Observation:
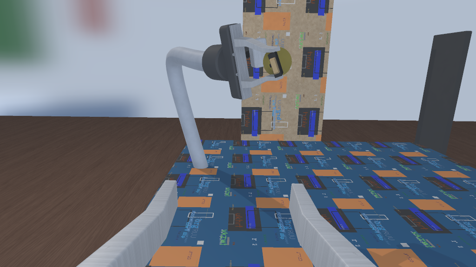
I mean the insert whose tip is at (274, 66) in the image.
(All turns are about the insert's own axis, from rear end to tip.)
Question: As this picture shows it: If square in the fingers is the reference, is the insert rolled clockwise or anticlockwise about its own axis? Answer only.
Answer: Anticlockwise
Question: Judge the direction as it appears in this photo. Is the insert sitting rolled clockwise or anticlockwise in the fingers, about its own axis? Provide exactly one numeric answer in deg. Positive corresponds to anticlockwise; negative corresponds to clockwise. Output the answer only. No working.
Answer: +11
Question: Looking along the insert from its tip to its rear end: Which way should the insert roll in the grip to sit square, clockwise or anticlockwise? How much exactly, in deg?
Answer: 11° clockwise
